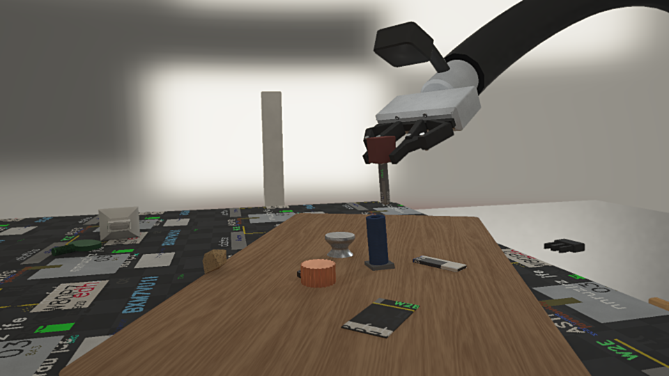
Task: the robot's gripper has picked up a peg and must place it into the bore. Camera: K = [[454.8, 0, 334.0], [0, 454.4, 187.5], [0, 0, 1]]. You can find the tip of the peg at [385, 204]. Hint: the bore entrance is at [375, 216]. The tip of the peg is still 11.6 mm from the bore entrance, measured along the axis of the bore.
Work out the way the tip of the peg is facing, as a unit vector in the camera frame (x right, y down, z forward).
[0.09, 0.99, 0.14]
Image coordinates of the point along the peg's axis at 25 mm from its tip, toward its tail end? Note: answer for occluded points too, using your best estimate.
[383, 179]
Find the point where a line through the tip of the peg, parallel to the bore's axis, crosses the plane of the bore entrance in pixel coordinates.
[386, 216]
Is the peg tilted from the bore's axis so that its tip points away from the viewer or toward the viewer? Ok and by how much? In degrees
0 degrees
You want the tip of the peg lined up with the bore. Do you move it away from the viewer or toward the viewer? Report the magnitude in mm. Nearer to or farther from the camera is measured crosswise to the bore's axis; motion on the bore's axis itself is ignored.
Unclear from this view: somewhere between 3.0 mm toward and 16.0 mm away. I'd look again from closer, or from another side.
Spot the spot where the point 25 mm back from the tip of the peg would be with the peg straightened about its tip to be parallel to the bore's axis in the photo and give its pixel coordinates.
[383, 179]
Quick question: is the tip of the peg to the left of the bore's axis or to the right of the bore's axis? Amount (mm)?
10.6 mm right
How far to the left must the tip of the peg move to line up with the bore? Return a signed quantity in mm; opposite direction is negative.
10.6
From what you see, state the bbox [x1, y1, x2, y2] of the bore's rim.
[370, 215, 380, 217]
